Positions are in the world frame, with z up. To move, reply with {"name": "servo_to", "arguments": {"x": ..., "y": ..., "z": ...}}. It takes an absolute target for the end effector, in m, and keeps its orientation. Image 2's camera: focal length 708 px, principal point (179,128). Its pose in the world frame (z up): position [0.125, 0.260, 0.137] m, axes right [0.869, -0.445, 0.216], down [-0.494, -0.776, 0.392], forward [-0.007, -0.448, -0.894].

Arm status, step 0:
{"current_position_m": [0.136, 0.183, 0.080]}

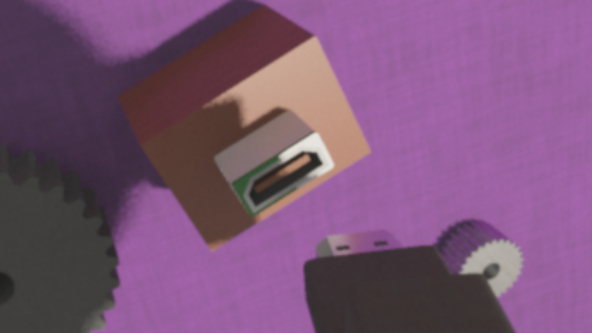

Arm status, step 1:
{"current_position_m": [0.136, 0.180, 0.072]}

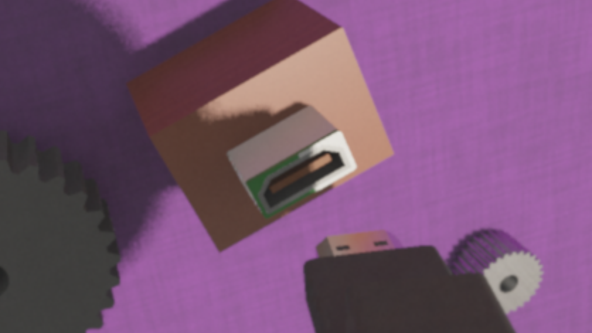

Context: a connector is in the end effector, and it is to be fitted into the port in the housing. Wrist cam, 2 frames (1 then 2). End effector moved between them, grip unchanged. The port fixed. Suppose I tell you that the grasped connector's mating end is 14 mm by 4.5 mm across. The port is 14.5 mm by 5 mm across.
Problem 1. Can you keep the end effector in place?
{"name": "servo_to", "arguments": {"x": 0.136, "y": 0.180, "z": 0.072}}
